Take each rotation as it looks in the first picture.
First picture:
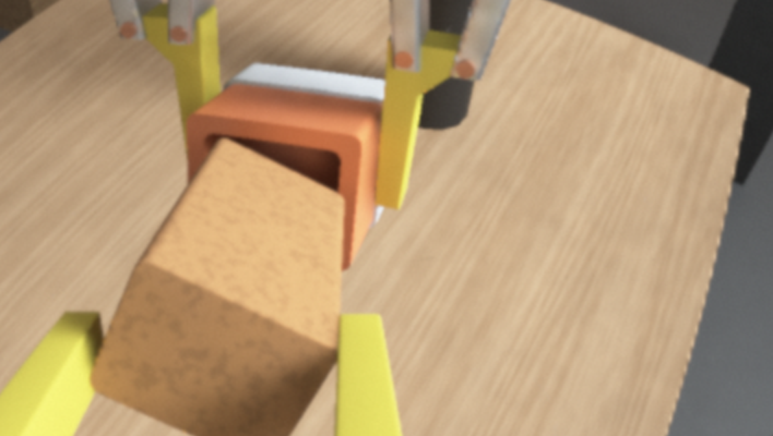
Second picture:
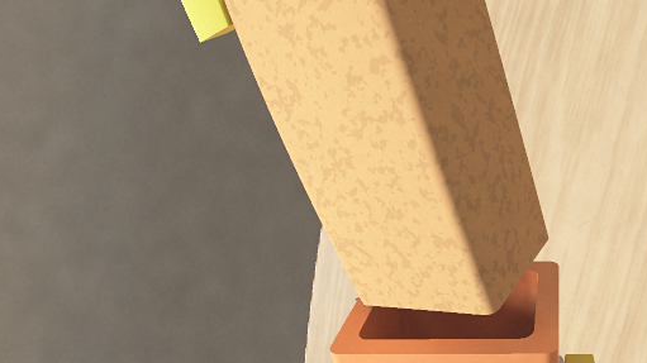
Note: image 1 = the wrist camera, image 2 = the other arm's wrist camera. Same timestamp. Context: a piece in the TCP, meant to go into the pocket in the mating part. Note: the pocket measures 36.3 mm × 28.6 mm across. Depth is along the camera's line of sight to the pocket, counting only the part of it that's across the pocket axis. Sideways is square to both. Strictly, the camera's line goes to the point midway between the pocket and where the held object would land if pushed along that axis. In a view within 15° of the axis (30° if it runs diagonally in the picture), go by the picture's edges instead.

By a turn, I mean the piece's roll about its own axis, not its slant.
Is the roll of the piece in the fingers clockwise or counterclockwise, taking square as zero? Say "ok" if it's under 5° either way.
Clockwise
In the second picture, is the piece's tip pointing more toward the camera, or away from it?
Away
